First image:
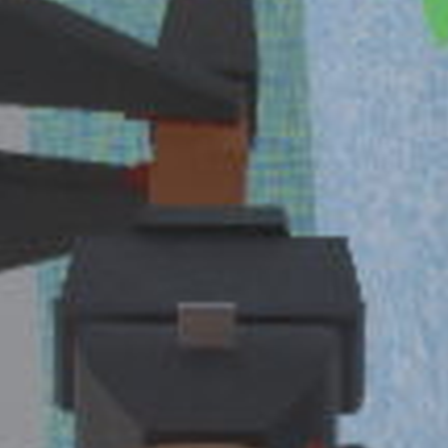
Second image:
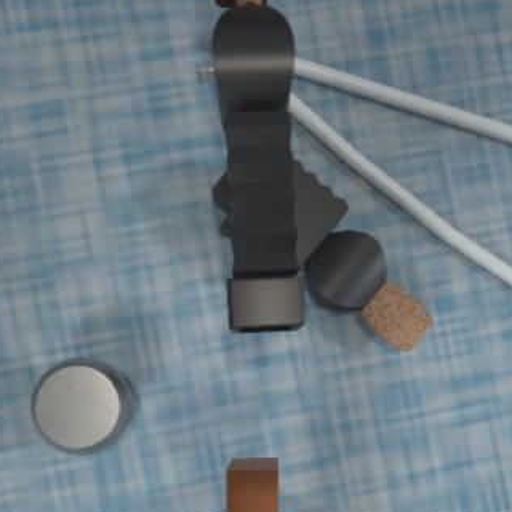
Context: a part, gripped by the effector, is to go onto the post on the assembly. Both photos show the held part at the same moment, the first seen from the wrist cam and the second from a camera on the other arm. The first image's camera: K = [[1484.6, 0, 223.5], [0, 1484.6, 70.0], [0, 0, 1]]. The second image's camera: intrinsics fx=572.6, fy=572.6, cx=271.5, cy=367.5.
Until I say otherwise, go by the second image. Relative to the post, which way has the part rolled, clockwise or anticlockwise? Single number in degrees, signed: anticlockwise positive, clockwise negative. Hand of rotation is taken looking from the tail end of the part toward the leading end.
3

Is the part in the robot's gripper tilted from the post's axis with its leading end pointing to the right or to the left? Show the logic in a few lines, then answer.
Leading end at (266, 329)
50 mm back along its center line: (254, 105)
If it were straight, that would be at (265, 105)
The difference has a component of 10.7 px to the left
At about 4.5 px/mm, that's 10.7 / 4.5 = 2.4 mm
Its tail end leans asin(2.4 / 50) = 3° that way, so its leading end points to the right
Answer: Right

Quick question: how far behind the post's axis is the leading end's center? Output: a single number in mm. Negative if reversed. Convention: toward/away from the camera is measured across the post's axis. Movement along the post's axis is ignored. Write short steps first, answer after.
The second image: leading end at (266, 329), post at (253, 463)
The first image: leading end at (212, 259), post at (198, 180)
Let g be the gap along the axis, d the offset away from the second image's camera, and s the offset to the right in the second image
s ≈ 2.9 mm
In the second image it looks 29.4 mm out along the axis: 0.99 g + 0.17 d = 29.4
In the first image it looks 2.8 mm across the axis (right is positive): 1.0 d + 0.05 s = 2.8
Solving: g = 29.2 mm, d = 2.7 mm
Answer: 2.7

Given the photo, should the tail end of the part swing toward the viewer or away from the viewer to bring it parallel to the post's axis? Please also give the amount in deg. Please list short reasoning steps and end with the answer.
If it were straight, the part would be seen about 94° from end-on
It's seen about 94° from end-on
Its tail end leans 94 - 94 = 0°
Answer: 0°

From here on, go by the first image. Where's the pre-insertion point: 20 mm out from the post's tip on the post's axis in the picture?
(195, 218)

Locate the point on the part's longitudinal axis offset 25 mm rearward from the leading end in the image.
(210, 317)

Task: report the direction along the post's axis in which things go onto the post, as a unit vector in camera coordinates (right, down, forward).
[0.00, -0.21, 0.98]

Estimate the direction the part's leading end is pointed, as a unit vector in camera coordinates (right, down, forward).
[0.00, -0.17, 0.99]

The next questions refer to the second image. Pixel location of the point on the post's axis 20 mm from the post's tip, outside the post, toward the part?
(253, 372)

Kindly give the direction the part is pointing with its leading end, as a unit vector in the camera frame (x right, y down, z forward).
[0.05, 1.00, 0.01]

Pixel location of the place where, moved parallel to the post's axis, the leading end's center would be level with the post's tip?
(266, 461)

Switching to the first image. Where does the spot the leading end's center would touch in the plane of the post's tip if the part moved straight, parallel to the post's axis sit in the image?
(214, 197)
